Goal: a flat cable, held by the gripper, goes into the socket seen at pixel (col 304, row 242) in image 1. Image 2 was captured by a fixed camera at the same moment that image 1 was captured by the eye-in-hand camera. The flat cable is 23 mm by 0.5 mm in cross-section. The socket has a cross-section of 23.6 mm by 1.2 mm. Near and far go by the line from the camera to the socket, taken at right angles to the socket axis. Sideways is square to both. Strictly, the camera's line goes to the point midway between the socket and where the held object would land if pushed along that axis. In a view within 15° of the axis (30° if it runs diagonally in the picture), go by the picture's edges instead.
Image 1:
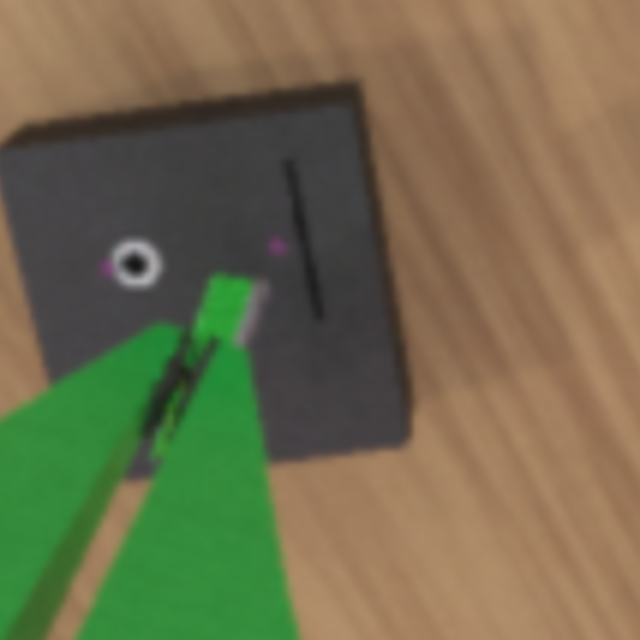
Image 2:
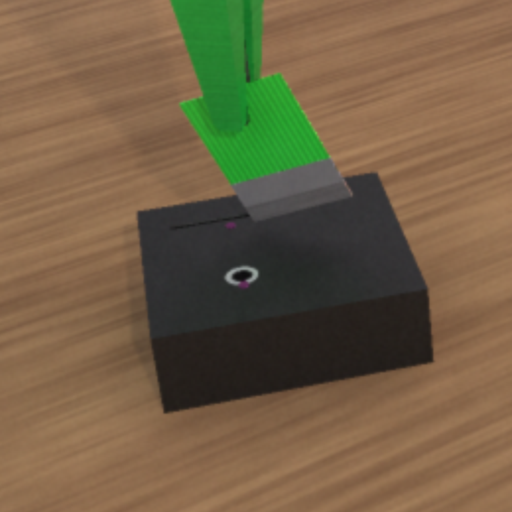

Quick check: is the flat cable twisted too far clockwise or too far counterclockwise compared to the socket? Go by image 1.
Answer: clockwise
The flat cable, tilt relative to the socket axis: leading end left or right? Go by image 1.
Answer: right
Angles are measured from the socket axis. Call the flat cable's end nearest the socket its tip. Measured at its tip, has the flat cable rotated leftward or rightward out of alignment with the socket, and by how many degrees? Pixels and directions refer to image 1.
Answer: Rightward, 11°
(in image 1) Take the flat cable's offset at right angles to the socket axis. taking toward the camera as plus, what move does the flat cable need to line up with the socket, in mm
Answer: +17.9 mm
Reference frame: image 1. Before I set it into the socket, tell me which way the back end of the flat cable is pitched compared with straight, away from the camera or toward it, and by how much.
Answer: Toward the camera by 19°
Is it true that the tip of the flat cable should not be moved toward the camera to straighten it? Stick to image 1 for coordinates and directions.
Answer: No
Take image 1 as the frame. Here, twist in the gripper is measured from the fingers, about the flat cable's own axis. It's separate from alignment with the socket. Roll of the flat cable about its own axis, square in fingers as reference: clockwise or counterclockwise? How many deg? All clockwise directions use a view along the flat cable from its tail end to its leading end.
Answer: clockwise, 2°
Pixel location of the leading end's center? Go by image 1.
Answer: (242, 361)
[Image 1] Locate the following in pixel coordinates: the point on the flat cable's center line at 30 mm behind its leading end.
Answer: (186, 366)
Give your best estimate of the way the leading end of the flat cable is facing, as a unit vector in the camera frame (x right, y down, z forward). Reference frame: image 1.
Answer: [0.05, 0.04, 1.00]
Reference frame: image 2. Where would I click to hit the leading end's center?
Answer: (302, 208)
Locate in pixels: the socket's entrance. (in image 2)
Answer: (228, 218)
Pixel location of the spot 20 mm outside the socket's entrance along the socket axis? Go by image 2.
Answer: (216, 131)
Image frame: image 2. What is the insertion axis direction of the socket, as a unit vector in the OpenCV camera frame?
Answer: [0.06, 0.89, 0.45]
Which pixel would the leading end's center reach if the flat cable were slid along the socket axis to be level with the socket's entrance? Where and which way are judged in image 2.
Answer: (305, 230)
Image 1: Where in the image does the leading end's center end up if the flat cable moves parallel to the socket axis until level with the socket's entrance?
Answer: (248, 347)
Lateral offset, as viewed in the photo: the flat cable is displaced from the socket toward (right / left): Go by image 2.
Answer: Right
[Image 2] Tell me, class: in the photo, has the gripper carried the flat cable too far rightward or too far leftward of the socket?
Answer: It has carried it too far rightward.
